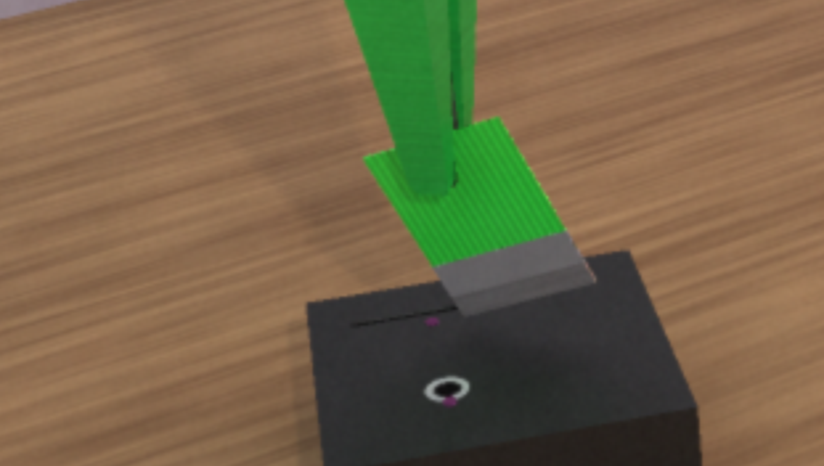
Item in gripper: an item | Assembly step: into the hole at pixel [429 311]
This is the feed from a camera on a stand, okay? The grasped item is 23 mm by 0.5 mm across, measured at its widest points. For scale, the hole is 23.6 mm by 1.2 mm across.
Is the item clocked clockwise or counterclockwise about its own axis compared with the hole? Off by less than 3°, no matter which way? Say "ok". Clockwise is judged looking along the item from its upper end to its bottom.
Clockwise
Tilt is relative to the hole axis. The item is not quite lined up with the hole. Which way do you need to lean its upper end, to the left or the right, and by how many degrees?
To the right, 22°
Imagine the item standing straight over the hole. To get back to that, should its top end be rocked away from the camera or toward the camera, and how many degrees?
Away from the camera, 2 degrees.
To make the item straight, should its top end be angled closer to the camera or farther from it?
It should be angled farther from the camera.
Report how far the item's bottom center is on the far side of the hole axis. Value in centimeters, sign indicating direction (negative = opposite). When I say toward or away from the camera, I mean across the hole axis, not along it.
-0.97
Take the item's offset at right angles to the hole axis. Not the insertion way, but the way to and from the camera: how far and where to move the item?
9.7 mm farther from the camera
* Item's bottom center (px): [529, 299]
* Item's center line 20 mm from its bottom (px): [465, 196]
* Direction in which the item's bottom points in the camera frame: [0.41, 0.76, 0.49]
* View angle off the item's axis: 61°
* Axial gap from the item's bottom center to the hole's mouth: 0.52 cm
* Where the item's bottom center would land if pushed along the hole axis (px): [533, 328]
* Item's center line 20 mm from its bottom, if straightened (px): [515, 178]
